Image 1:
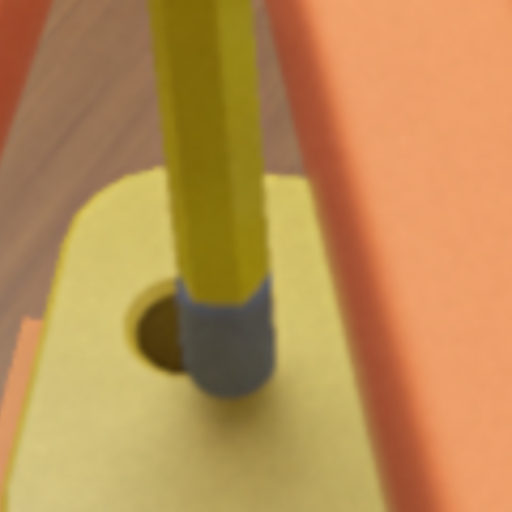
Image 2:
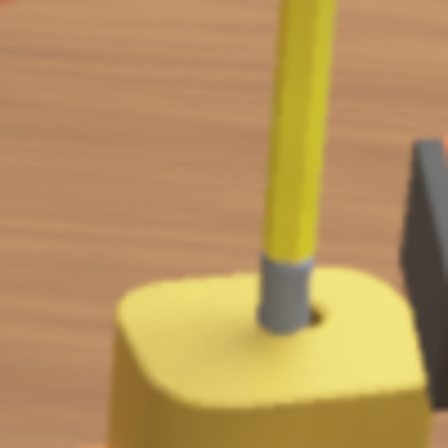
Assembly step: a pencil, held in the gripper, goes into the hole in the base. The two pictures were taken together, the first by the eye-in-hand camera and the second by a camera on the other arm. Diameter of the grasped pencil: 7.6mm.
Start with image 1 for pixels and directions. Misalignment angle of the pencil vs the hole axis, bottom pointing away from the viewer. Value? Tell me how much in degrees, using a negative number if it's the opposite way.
0
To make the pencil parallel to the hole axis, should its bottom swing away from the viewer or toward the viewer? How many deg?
0°
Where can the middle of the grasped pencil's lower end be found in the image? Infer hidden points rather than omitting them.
(232, 367)
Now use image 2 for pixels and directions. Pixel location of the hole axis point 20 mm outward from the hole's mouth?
(310, 189)
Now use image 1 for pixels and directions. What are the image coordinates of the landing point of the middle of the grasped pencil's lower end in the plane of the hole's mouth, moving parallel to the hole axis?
(232, 369)
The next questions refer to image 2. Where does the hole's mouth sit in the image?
(295, 311)
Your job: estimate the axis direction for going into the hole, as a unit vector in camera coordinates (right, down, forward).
[-0.07, 0.89, 0.46]
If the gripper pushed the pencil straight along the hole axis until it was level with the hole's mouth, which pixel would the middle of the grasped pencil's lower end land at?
(281, 329)
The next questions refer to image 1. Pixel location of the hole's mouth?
(186, 325)
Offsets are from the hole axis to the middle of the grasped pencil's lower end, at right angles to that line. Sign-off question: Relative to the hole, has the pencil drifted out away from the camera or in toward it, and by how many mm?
In toward the camera, 4.4 mm
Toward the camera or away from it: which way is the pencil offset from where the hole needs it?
Toward
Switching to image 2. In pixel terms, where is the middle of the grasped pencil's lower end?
(281, 327)
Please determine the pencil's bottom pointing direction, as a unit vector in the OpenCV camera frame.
[-0.04, 0.91, 0.41]
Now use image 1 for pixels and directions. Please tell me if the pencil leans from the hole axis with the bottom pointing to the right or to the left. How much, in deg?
4° right
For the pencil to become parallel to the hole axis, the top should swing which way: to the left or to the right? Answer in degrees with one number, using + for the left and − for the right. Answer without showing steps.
-4
